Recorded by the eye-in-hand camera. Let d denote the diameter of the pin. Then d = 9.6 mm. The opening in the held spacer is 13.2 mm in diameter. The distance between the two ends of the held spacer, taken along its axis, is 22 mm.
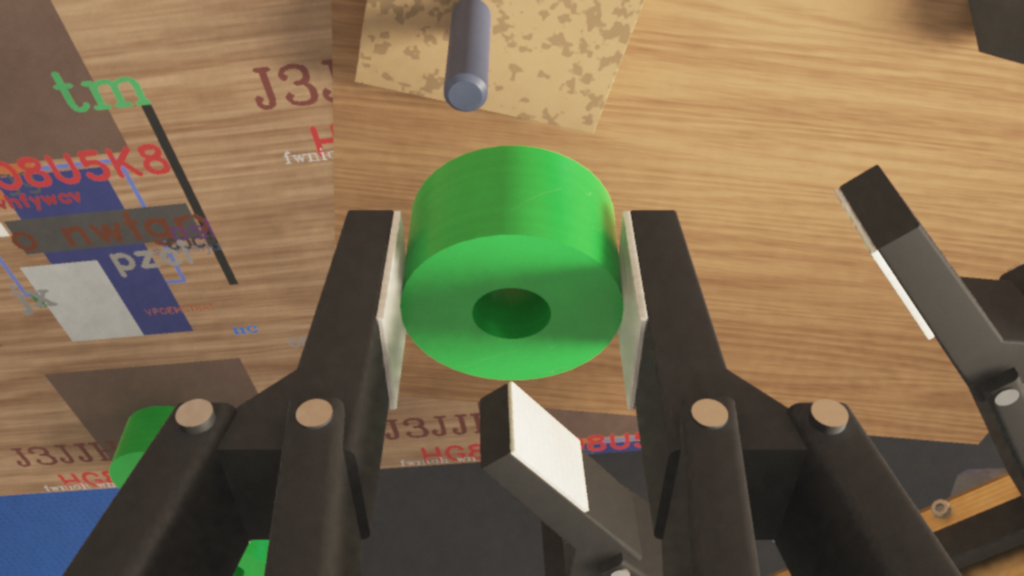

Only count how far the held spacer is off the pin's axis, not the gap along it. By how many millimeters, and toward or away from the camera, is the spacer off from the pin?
1 mm away from the camera.
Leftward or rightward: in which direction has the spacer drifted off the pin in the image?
Rightward
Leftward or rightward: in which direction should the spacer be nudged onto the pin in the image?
Leftward
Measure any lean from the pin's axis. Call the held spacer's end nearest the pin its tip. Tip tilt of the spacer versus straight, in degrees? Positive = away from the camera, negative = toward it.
-3°
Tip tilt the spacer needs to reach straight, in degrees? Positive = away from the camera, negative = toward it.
+3°
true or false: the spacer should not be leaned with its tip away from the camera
false
